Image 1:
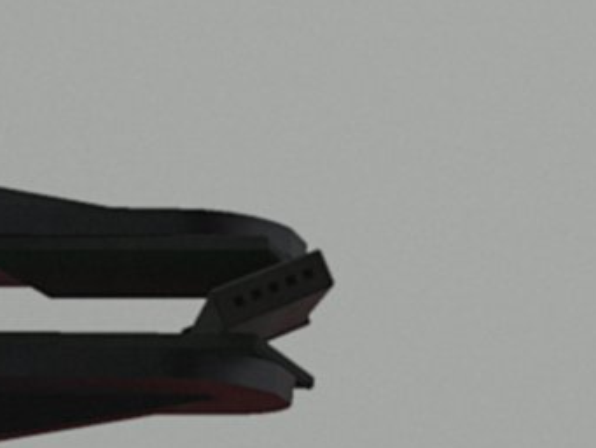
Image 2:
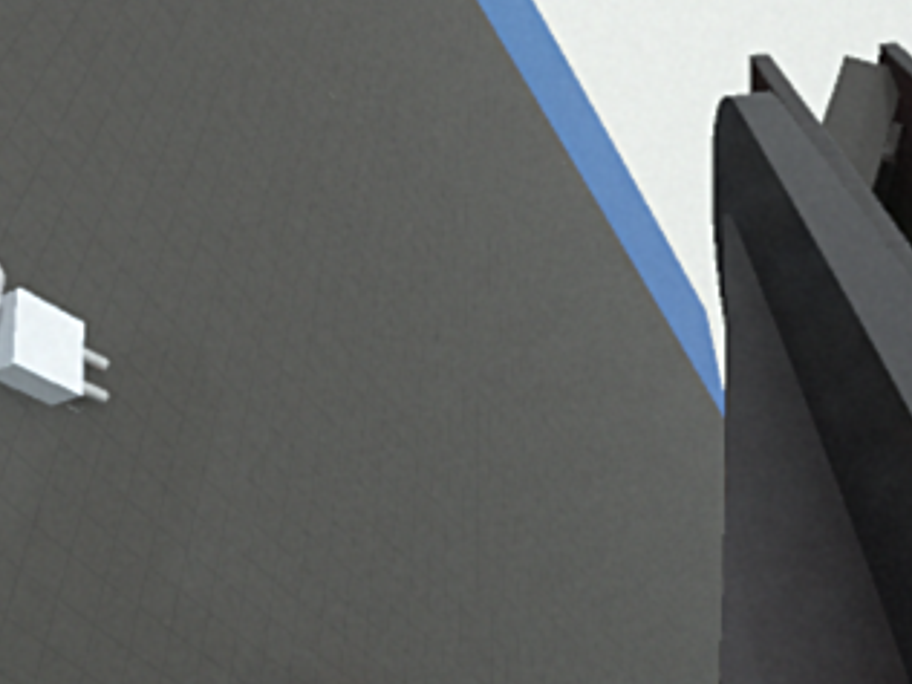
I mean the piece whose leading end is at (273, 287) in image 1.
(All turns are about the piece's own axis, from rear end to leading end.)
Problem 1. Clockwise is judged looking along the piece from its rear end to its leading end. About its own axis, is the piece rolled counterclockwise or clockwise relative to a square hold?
clockwise
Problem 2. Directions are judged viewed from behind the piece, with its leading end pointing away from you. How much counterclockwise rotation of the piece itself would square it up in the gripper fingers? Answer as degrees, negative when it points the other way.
28
